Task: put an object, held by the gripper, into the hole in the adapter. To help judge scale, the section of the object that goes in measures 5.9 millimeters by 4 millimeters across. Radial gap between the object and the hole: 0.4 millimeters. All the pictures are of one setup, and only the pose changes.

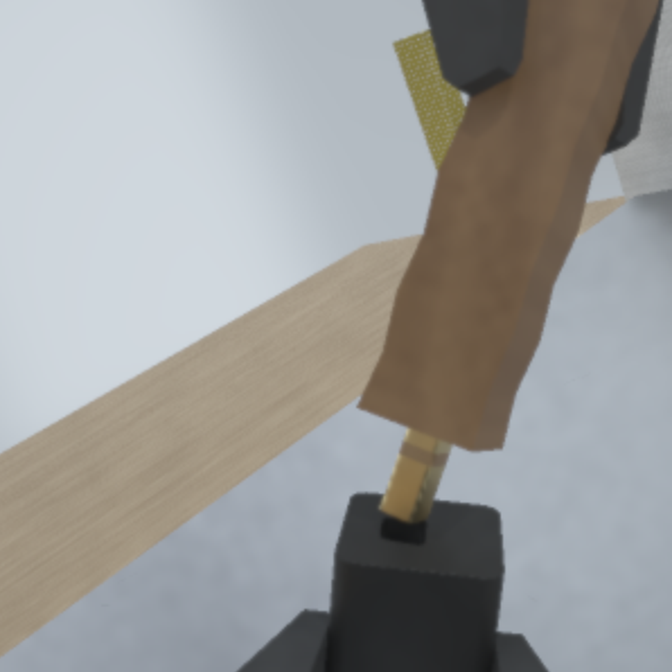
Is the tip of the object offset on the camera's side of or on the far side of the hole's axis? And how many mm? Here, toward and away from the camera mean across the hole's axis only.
0.0 mm
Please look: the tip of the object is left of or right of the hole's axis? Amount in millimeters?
left, 0.2 mm
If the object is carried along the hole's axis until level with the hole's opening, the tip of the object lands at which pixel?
[401, 529]

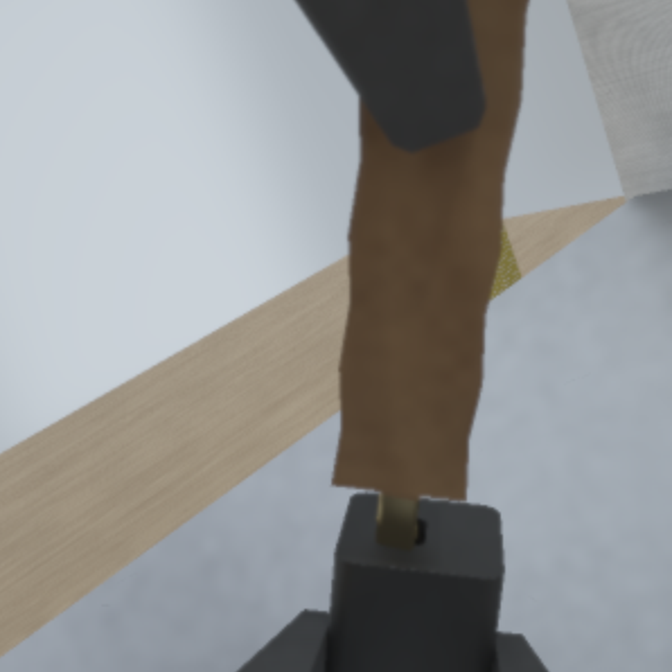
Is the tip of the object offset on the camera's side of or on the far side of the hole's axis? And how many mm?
camera's side, 2.4 mm
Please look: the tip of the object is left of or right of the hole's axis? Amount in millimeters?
left, 0.7 mm
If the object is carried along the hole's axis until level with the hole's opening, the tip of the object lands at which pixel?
[395, 539]
